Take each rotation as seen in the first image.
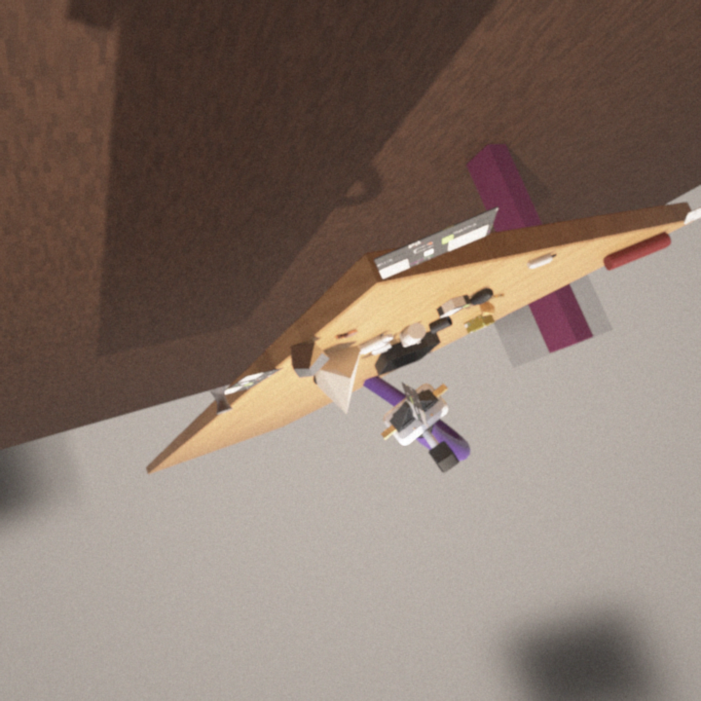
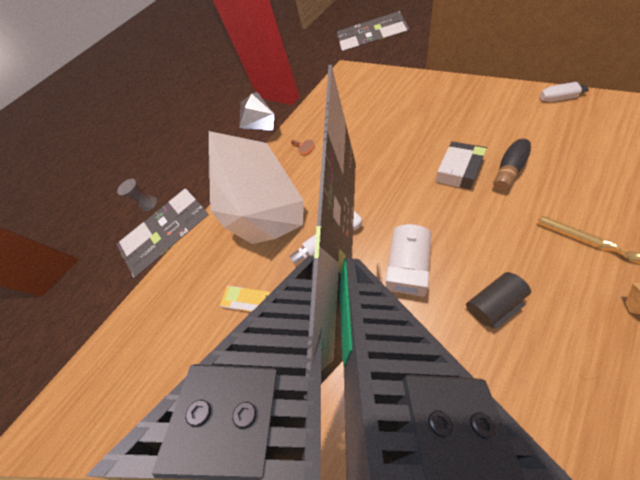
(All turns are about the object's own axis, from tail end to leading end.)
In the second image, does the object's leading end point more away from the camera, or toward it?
Away
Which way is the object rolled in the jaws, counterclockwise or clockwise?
Clockwise
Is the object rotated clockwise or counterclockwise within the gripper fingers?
Clockwise
